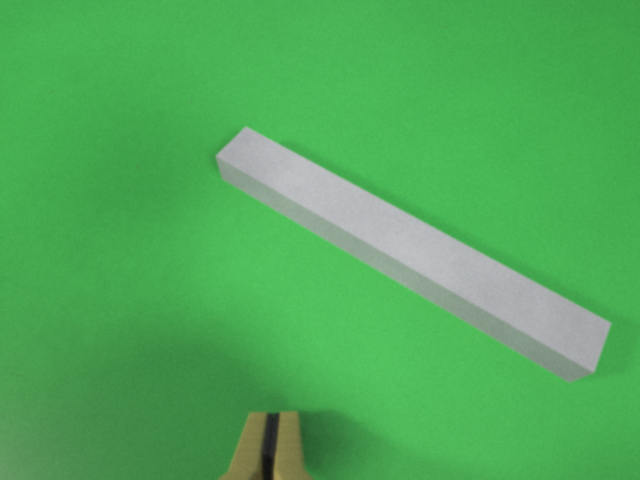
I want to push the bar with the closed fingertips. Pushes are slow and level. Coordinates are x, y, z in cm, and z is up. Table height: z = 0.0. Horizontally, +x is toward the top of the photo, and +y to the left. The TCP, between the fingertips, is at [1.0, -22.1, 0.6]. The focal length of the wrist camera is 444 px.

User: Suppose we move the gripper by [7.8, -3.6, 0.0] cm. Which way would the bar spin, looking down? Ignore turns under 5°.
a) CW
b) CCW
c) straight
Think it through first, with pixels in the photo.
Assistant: The push goes from [274, 427] to [383, 197].
In the photo, it goes mostly up.
The center of mass is at [391, 241].
The push's line passes left of the center of mass.
Pushing up, left of the center of mass, turns it clockwise.
Answer: a

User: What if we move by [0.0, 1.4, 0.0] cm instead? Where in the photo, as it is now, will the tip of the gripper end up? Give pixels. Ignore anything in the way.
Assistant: [225, 427]

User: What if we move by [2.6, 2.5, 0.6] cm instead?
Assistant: [191, 329]

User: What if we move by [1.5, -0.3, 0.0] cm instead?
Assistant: [288, 372]
